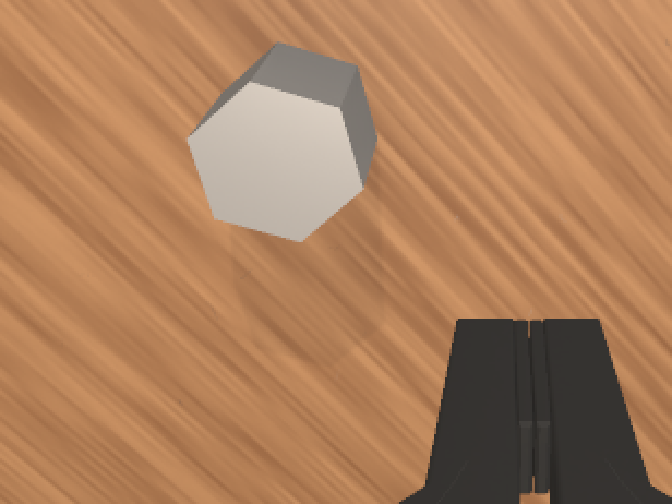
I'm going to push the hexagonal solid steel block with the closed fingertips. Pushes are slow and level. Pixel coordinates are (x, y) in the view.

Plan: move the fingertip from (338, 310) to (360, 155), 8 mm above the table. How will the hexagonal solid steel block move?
It slides, and turns counterclockwise by about 20° (seen from above).
